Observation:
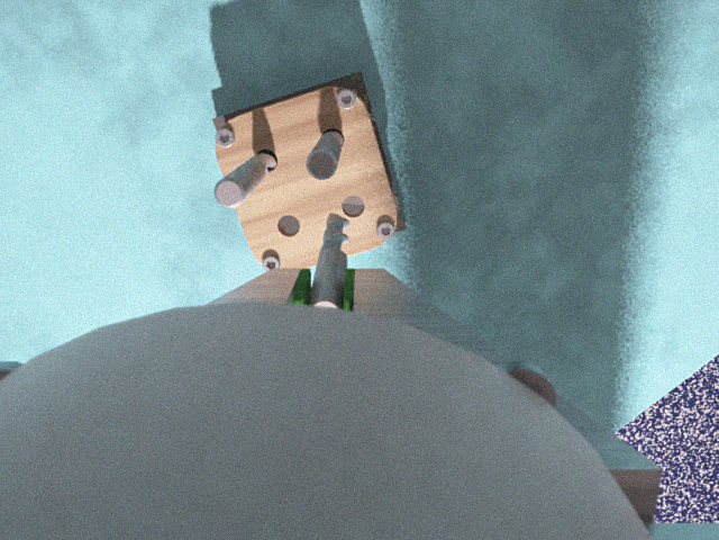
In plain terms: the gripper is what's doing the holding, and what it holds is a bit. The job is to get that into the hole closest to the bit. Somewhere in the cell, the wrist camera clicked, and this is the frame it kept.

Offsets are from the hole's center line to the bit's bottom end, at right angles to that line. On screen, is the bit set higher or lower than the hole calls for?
lower
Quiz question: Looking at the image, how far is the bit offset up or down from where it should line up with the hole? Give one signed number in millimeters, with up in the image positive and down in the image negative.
-1.1 mm
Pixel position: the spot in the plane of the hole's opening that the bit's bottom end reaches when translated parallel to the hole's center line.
(340, 209)
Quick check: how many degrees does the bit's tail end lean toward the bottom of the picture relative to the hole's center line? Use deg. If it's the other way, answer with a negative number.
0
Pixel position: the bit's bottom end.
(338, 220)
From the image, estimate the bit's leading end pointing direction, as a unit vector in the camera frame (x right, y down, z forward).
[0.00, -0.31, 0.95]
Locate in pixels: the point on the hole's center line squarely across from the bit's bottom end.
(352, 217)
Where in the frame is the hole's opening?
(353, 206)
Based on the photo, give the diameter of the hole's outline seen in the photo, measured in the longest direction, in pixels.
22 px
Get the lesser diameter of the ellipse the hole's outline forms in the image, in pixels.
22 px
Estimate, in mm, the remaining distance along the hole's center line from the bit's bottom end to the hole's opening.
Can't tell exactly from nearly end-on: roughly 2 to 23 mm. A side view would help.
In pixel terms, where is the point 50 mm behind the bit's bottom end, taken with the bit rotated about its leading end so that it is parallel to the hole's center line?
(331, 270)
